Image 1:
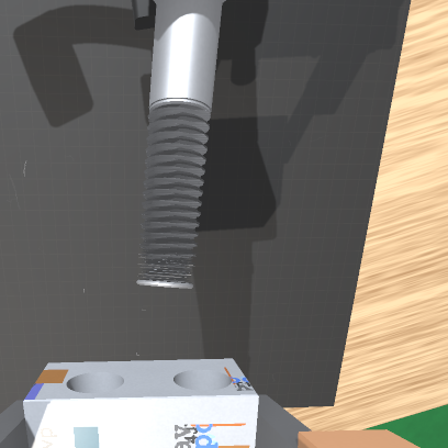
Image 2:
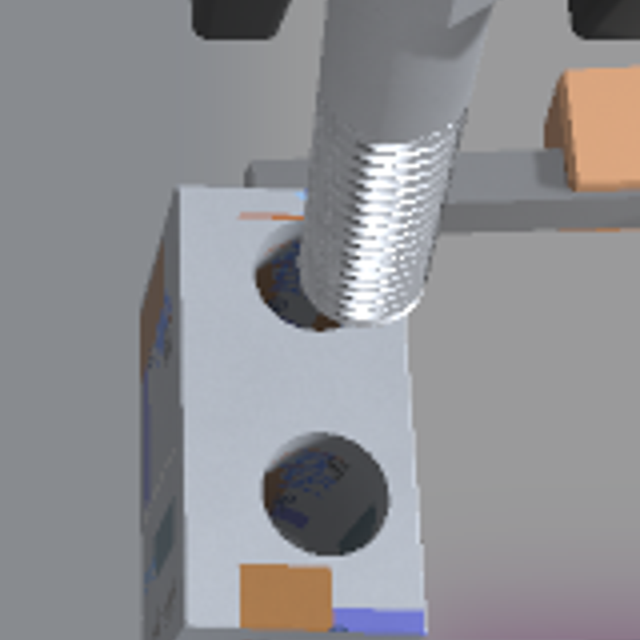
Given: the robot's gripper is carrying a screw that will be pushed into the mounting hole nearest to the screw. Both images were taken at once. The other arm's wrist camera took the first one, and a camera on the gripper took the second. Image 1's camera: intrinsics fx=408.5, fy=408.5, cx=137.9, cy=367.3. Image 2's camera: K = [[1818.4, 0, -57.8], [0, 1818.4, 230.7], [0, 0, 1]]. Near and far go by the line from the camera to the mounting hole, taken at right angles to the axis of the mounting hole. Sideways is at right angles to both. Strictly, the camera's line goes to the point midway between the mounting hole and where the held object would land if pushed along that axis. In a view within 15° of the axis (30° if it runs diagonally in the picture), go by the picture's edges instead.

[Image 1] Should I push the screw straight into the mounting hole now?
Not yet. Tilt the screw's tail end 4.9° left and 7.8° to the near side, pivoting on its leading end. Shift the screw 10.9 mm right and 1.2 mm to the far side. Then push it straight in.
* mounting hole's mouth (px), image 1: (202, 379)
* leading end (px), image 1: (164, 286)
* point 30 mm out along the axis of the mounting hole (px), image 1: (205, 275)
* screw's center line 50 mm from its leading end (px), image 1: (182, 80)
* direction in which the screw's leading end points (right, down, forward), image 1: [-0.07, 0.97, 0.21]
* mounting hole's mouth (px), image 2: (314, 274)
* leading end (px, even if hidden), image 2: (361, 273)
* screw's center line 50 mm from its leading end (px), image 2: (402, 39)
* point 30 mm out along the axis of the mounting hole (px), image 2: (360, 184)
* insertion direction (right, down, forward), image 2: [0.00, 0.40, 0.92]
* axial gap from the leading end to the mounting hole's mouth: 27.5 mm
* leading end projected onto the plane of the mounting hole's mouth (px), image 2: (318, 348)
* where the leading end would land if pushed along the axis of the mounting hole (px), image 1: (165, 380)

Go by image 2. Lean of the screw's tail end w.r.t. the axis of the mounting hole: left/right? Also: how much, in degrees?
left, 9.1°
